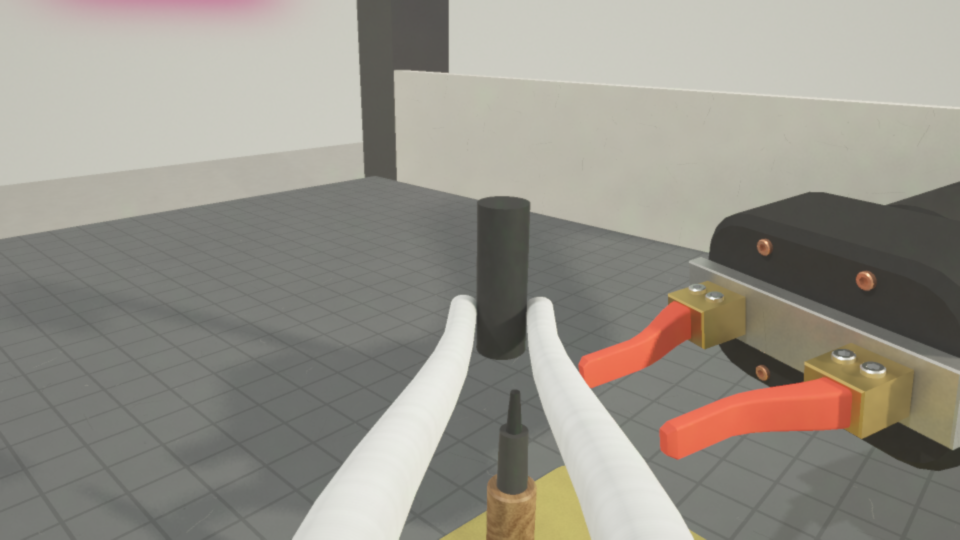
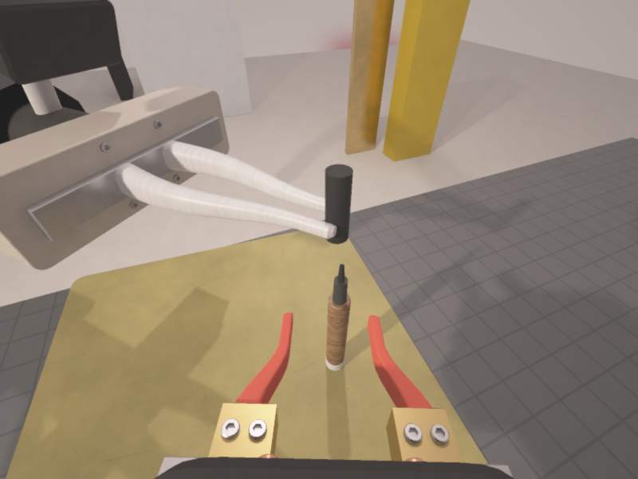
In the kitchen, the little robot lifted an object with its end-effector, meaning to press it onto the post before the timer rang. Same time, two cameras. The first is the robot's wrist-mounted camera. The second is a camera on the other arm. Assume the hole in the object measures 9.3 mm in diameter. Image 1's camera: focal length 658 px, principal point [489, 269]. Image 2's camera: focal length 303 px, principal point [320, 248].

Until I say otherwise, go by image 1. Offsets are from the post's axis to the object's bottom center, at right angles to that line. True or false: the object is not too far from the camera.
True
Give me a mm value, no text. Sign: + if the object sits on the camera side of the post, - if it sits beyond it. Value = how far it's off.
5.3
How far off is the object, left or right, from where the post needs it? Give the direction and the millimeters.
3.8 mm left
